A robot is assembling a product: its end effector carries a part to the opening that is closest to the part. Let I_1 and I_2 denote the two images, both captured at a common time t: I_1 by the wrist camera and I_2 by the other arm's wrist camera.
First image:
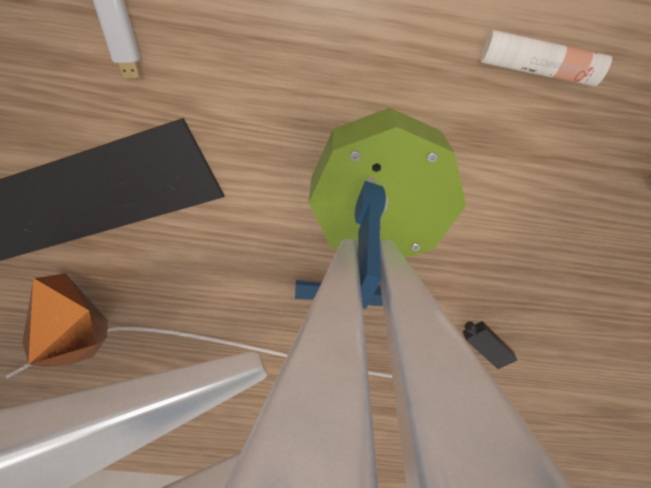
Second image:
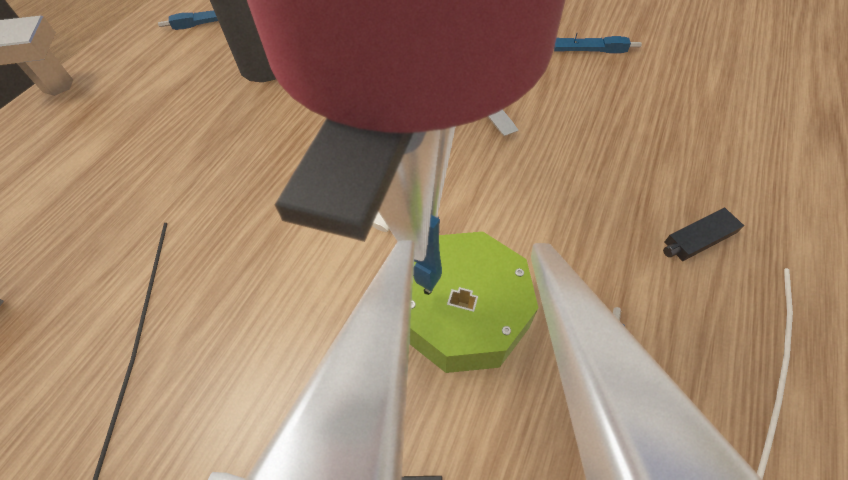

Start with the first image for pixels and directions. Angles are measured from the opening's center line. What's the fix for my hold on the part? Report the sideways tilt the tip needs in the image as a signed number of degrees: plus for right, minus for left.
-5°

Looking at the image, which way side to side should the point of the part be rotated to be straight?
Left

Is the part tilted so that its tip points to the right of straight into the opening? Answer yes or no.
yes

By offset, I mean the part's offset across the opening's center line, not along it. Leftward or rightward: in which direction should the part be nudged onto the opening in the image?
Rightward

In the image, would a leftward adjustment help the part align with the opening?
No

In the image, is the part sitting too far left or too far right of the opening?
Left

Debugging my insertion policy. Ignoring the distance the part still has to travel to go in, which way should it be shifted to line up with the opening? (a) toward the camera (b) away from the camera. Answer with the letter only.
a

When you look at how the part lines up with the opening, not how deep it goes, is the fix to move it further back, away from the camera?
No
